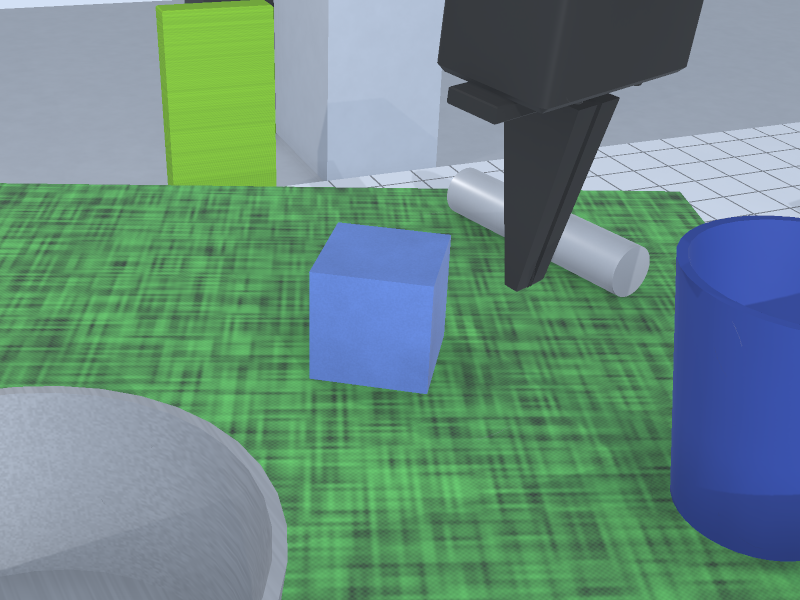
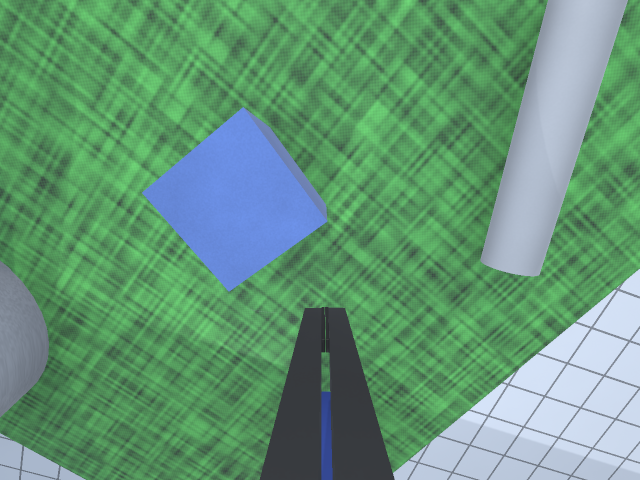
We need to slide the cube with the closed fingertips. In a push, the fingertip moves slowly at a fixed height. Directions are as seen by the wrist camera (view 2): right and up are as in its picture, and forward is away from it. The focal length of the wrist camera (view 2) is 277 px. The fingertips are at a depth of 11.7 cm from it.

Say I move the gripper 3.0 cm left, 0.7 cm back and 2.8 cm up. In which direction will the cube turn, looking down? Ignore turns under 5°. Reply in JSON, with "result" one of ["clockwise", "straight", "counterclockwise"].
{"result": "clockwise"}

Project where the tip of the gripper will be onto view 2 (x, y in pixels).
(250, 246)
